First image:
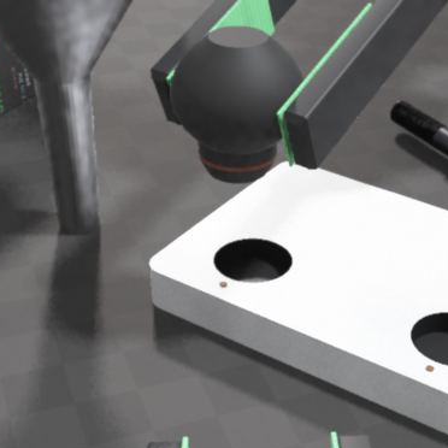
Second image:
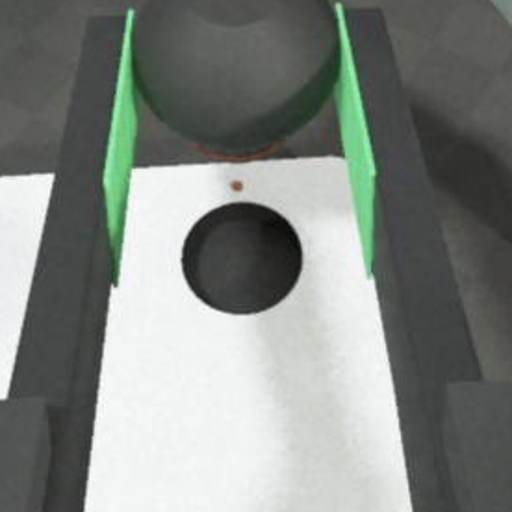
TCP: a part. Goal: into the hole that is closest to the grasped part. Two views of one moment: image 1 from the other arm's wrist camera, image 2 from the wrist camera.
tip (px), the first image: (237, 169)
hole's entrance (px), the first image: (253, 259)
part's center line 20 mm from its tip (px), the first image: (238, 87)
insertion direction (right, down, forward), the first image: [-0.02, 0.79, 0.62]
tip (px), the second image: (238, 123)
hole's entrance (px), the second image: (241, 256)
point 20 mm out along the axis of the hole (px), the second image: (238, 190)
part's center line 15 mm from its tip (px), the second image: (236, 63)
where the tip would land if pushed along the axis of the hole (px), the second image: (242, 222)
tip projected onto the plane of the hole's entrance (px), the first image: (237, 270)

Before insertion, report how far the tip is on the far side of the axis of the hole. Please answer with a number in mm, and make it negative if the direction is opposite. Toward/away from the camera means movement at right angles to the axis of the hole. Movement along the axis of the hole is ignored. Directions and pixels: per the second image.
6.1

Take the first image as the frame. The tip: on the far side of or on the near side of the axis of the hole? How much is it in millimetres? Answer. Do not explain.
4.8 mm to the near side

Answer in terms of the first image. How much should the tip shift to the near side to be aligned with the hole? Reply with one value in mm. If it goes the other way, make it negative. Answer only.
-4.8
